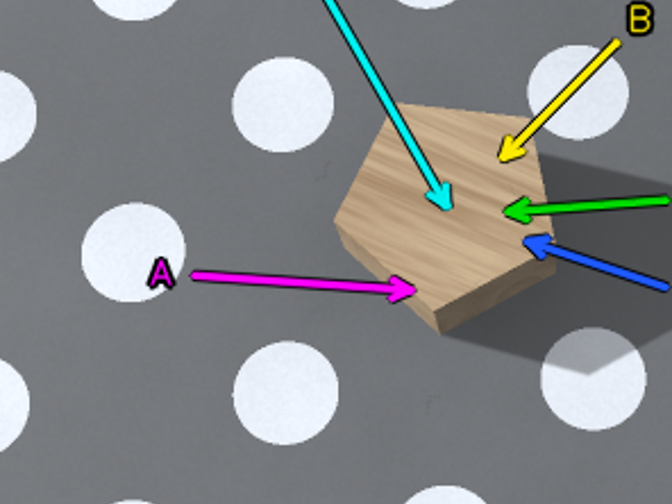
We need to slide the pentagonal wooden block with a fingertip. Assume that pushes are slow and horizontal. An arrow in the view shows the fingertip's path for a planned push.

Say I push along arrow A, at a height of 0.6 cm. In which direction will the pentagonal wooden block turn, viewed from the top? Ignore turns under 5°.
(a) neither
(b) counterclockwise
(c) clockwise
b
